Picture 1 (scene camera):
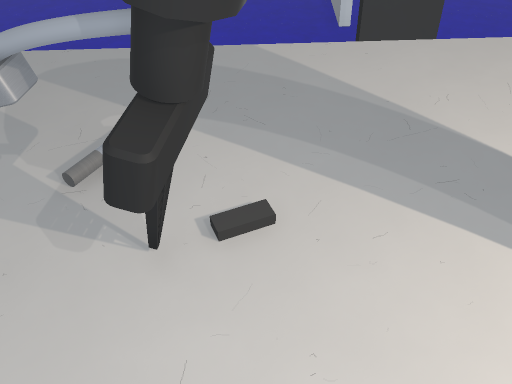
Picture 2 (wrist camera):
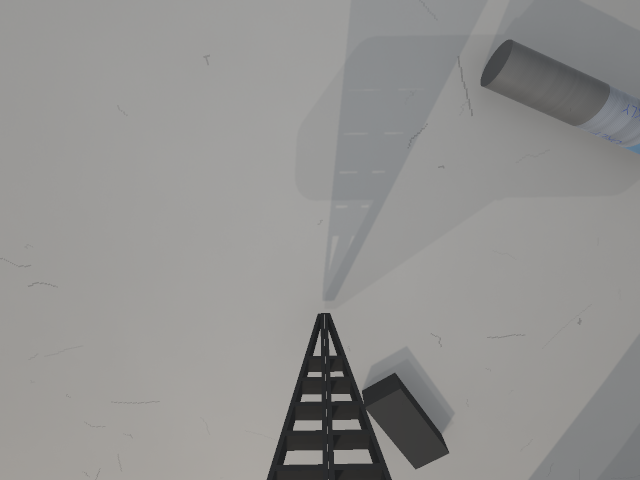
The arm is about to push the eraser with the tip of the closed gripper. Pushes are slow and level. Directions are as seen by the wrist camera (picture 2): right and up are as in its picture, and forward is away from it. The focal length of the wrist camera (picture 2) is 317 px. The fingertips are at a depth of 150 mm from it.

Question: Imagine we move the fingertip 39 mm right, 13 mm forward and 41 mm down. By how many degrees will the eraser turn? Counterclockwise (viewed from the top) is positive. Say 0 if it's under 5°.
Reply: -9

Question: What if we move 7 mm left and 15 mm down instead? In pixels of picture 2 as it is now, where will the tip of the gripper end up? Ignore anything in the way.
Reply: (308, 350)

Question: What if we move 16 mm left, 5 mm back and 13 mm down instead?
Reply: (288, 349)
